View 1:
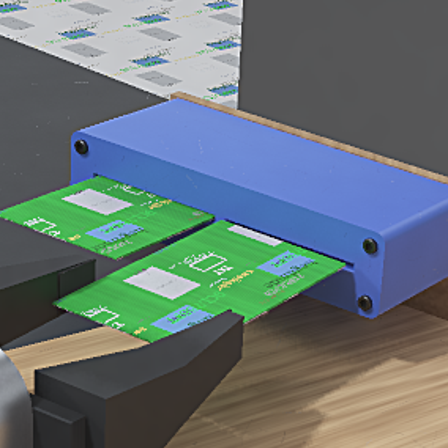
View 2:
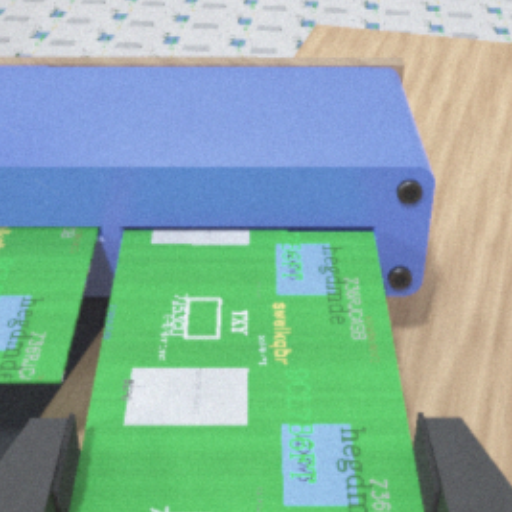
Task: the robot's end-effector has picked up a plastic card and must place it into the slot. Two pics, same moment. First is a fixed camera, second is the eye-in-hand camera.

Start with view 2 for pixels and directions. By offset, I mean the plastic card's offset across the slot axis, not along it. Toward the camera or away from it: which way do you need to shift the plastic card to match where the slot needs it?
Away

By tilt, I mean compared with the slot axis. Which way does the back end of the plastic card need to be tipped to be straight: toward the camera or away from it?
The back end needs to be tipped toward the camera.

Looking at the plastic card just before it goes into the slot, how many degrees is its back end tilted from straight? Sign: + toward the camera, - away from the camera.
-3°

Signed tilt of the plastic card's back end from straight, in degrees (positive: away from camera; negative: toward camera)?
+3°
